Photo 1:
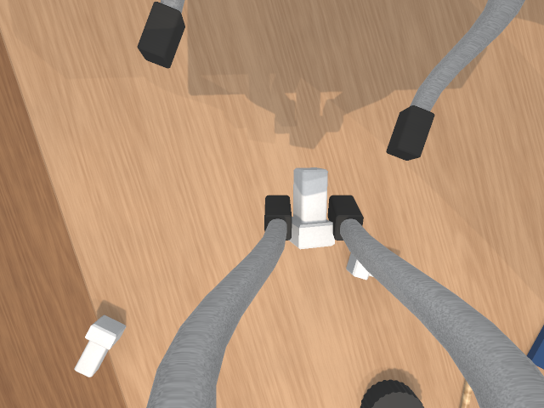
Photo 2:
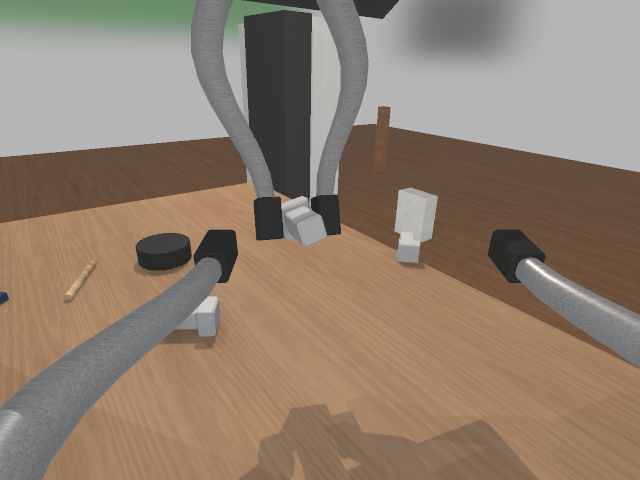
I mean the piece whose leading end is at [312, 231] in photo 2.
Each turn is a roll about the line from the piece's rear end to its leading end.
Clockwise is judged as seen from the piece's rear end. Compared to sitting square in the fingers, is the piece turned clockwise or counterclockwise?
clockwise

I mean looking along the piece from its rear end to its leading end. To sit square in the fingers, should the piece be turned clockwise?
no

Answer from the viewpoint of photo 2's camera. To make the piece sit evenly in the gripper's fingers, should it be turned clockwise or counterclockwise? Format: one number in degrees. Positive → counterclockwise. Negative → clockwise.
-18

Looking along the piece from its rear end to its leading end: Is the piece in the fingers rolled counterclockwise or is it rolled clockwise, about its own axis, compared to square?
clockwise
